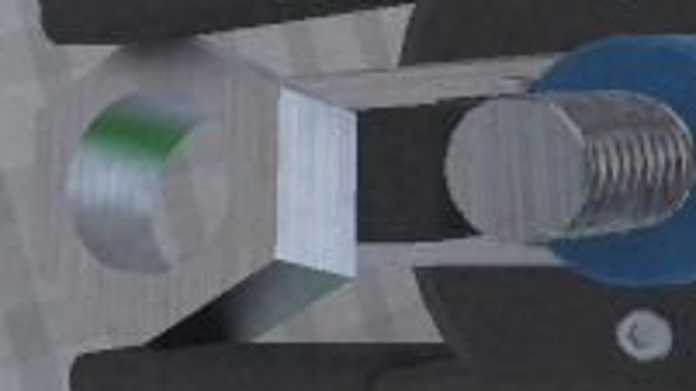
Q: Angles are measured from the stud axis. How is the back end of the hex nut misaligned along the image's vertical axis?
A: Tilted up

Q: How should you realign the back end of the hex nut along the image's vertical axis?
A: Tilt it down

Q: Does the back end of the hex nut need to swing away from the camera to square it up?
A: Yes

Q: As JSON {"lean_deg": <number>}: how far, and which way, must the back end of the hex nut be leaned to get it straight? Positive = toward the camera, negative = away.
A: {"lean_deg": -4}

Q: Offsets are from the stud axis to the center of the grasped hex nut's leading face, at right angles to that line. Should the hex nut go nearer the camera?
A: Yes

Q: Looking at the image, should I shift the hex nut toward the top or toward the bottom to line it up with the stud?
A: Shift it toward the top of the image.

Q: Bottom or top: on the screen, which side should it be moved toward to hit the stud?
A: top
